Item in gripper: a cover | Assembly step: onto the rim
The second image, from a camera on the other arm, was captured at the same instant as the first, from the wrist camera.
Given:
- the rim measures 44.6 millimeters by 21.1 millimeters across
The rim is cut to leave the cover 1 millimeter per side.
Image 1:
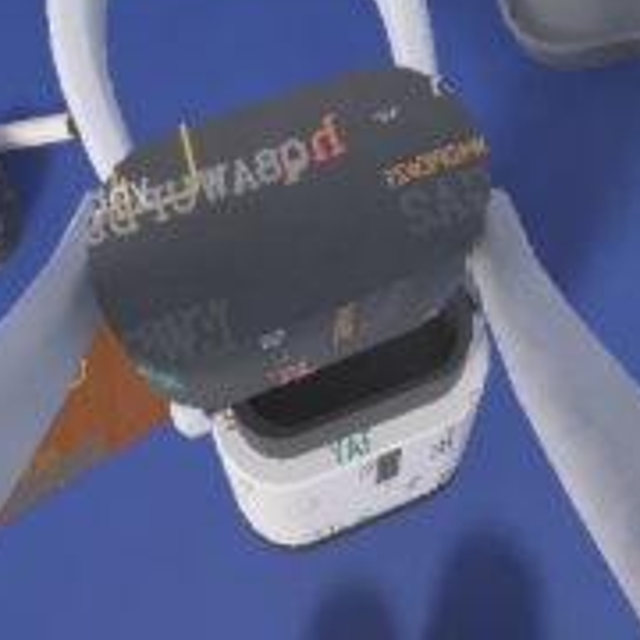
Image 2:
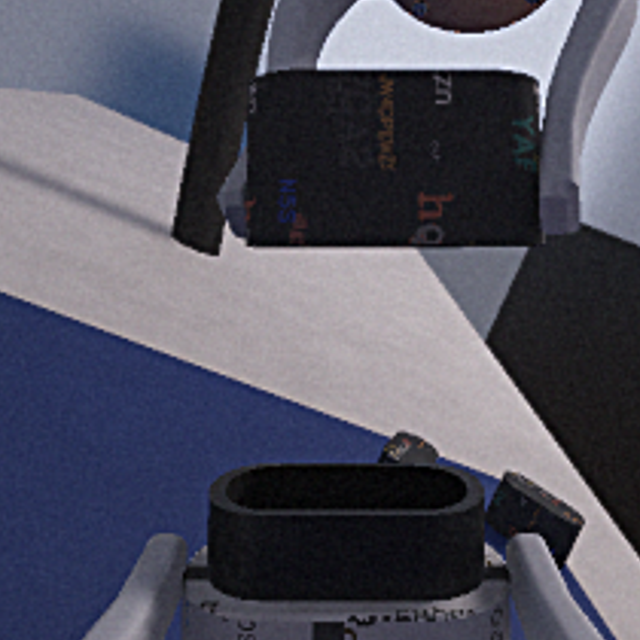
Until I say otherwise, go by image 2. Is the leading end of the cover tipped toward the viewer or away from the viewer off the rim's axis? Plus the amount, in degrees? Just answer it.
toward, 5°
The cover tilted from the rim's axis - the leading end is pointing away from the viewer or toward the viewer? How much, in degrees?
toward, 5°
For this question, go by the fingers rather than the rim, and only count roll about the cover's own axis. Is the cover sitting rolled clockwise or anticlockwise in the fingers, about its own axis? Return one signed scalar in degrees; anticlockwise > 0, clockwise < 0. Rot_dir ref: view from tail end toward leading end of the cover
19
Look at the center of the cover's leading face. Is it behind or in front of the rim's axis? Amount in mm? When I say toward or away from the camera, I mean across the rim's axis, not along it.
behind, 0.5 mm
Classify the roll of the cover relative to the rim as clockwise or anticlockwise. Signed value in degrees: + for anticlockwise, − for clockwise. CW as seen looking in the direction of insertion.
1
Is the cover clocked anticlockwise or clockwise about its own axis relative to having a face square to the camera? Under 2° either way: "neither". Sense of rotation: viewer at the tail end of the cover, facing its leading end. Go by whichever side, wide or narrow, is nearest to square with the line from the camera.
anticlockwise
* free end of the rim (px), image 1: (348, 338)
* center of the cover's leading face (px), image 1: (296, 265)
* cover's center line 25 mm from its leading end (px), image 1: (294, 201)
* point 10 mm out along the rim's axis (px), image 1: (348, 317)
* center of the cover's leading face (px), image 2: (394, 246)
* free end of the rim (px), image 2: (346, 486)
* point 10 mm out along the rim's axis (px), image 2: (346, 424)
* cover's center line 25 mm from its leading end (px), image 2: (392, 98)
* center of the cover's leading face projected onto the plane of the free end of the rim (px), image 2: (394, 485)
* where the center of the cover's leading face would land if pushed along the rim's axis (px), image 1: (306, 357)
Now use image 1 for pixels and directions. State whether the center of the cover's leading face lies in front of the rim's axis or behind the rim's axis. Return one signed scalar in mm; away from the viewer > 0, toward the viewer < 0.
-2.4
